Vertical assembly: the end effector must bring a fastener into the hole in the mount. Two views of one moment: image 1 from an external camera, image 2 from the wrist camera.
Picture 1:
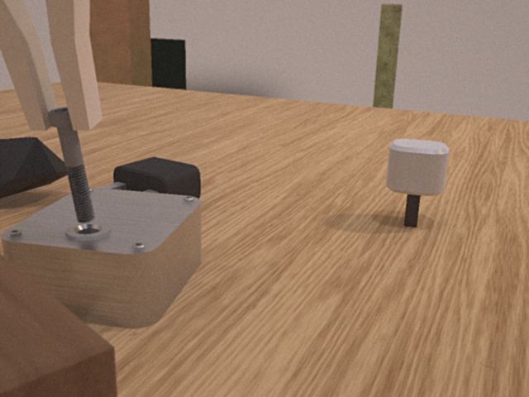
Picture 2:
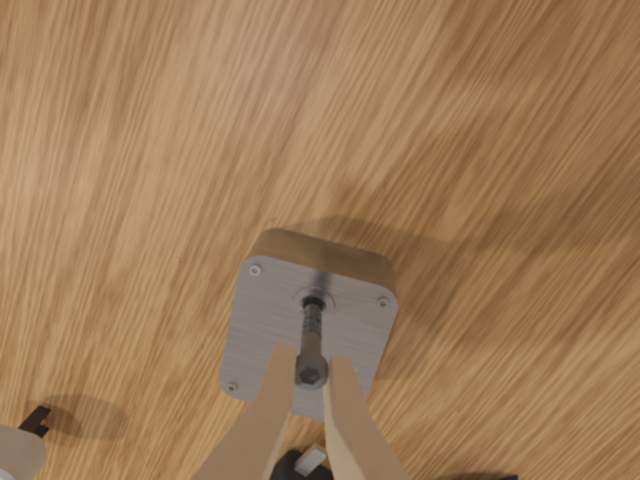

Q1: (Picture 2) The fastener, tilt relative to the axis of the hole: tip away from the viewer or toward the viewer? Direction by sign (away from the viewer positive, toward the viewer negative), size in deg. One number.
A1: 7
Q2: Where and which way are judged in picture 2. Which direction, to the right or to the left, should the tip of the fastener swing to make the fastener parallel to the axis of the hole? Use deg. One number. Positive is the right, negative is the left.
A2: 4
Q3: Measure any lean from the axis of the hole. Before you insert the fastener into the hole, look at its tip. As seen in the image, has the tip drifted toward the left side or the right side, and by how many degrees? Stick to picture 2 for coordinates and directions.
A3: The left side, 4 degrees
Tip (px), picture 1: [86, 219]
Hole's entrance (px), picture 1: [88, 229]
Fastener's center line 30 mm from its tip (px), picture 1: [67, 133]
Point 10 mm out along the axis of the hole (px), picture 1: [86, 200]
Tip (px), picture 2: [312, 312]
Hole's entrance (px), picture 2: [312, 307]
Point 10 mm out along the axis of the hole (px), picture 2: [309, 323]
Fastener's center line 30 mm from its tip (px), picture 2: [310, 360]
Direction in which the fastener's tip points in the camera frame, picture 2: [0.02, -0.29, 0.96]
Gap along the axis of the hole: 3.5 mm
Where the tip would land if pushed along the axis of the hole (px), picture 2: [313, 306]
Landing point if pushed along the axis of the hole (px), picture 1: [87, 229]
